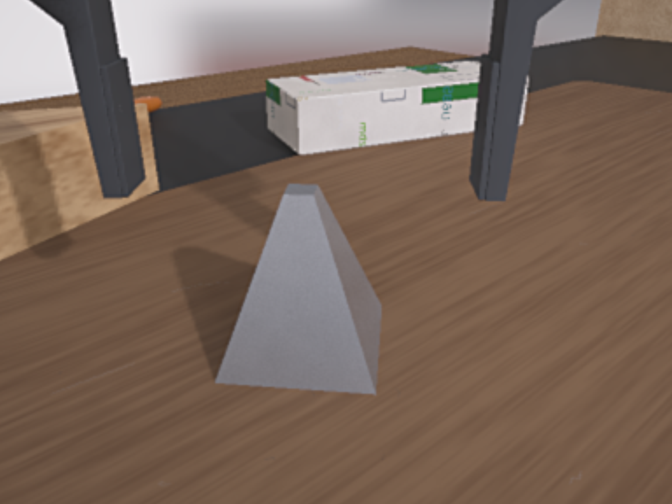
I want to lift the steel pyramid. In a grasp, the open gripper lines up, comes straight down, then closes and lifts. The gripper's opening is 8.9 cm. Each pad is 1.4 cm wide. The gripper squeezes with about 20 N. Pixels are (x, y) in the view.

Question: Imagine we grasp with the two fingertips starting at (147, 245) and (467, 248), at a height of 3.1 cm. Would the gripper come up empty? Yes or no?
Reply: No
